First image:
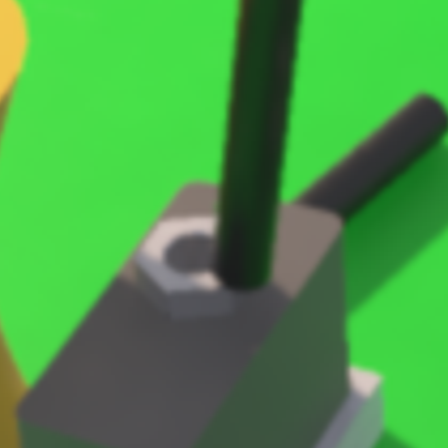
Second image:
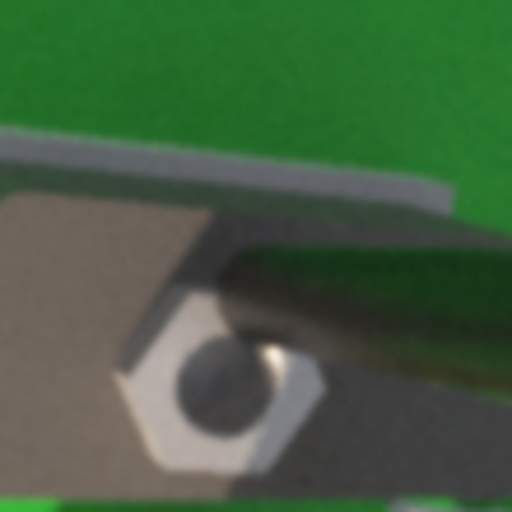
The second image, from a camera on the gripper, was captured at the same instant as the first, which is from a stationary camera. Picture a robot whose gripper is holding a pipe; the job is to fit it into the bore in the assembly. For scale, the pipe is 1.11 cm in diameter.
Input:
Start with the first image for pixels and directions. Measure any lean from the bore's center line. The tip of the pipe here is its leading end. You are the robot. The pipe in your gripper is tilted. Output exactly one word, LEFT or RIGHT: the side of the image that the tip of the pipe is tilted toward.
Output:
LEFT

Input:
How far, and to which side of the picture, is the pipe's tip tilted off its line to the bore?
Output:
8° to the left

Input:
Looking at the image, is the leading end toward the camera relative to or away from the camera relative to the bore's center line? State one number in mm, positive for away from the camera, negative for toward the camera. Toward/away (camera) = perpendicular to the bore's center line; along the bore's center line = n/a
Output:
-7.0

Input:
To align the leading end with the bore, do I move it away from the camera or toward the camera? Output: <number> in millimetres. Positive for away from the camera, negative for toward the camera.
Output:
7.0
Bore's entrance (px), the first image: (195, 253)
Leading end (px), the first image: (241, 271)
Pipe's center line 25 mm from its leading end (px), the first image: (253, 162)
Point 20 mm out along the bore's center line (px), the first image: (187, 165)
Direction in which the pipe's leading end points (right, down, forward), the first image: [-0.07, 0.81, 0.58]
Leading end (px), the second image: (266, 294)
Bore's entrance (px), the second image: (229, 384)
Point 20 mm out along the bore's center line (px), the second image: (294, 432)
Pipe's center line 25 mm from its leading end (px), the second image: (349, 304)
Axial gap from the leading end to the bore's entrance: 0.9 mm
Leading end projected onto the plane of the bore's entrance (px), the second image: (263, 293)
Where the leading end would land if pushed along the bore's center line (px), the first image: (241, 275)
